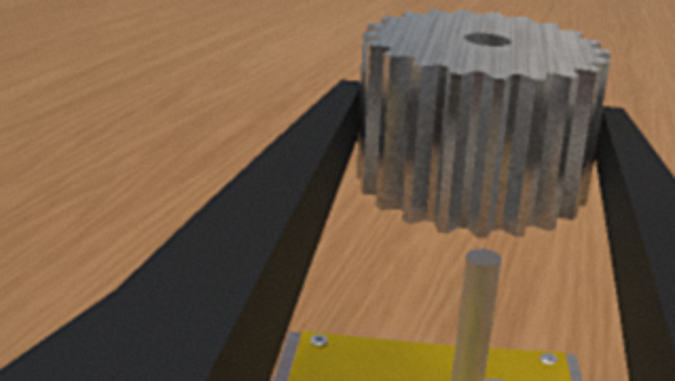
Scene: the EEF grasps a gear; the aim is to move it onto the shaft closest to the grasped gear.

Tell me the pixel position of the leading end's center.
x=472, y=179

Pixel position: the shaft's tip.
x=484, y=257

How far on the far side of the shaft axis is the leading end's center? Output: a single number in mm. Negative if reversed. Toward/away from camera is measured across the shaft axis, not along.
-11.4

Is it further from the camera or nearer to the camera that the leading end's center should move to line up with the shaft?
further

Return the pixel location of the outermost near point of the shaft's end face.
x=483, y=265

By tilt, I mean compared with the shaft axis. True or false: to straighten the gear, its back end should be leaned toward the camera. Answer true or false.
false

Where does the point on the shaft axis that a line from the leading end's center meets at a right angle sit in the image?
x=496, y=157

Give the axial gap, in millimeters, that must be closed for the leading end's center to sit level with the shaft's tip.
19.7 mm

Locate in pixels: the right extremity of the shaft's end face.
x=501, y=259

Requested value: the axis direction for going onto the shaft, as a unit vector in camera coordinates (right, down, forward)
[-0.11, 0.95, 0.29]

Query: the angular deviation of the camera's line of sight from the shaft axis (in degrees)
62

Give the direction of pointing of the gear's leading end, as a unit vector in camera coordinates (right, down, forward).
[-0.10, 0.93, 0.34]
